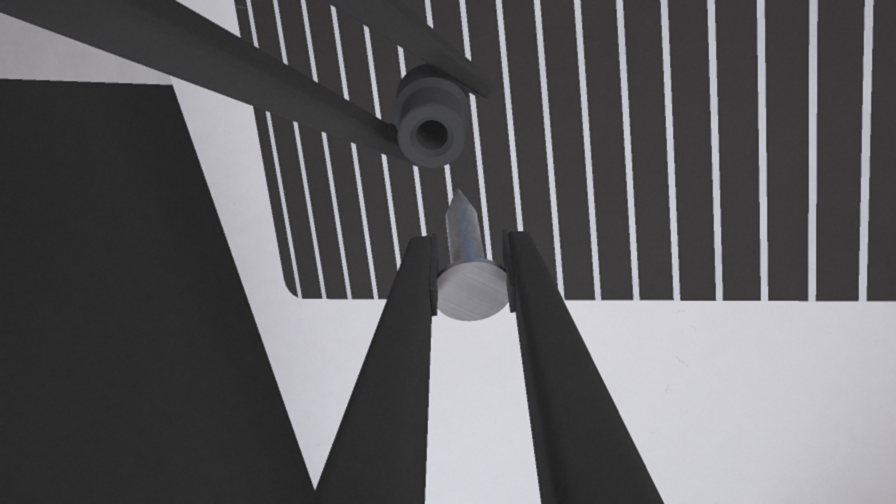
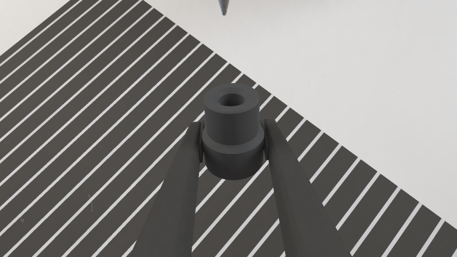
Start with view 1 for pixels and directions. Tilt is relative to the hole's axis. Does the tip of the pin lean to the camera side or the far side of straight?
It leans to the camera side, by 4°.

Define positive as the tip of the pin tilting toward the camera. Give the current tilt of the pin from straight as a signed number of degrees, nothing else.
4

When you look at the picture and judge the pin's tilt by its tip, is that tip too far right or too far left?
The tip is too far left.

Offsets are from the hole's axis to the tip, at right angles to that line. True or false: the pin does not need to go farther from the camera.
True

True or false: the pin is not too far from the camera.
False

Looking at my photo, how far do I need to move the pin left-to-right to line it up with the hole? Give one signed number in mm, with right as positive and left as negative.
-5 mm
